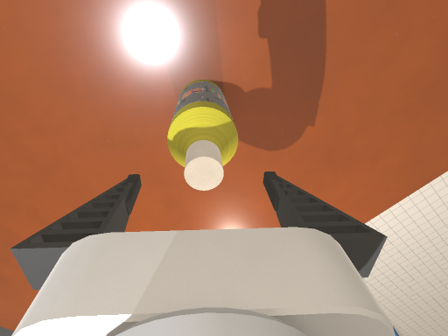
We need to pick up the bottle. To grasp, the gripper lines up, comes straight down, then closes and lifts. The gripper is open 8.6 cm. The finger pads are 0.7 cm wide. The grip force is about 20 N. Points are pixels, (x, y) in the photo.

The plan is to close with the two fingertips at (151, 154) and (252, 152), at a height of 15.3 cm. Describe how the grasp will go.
It's held firmly, and lifts cleanly.
